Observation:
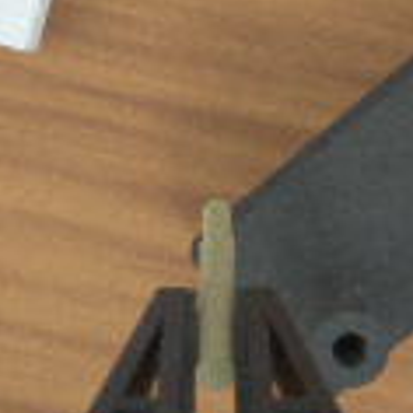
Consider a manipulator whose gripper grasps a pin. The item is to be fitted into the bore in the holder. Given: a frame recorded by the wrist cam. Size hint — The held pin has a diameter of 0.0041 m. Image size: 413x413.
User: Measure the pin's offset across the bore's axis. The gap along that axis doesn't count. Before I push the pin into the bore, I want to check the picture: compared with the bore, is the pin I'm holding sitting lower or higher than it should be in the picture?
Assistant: higher

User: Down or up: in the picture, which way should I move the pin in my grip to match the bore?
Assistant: down

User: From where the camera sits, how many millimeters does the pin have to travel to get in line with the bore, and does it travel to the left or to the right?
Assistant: 19.7 mm, to the right

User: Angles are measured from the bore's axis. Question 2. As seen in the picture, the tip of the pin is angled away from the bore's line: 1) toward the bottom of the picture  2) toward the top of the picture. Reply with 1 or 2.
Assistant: 2

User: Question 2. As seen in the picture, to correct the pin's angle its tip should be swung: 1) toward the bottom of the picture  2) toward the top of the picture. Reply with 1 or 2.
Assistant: 1

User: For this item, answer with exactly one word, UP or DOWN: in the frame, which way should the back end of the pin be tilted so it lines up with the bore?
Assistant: UP
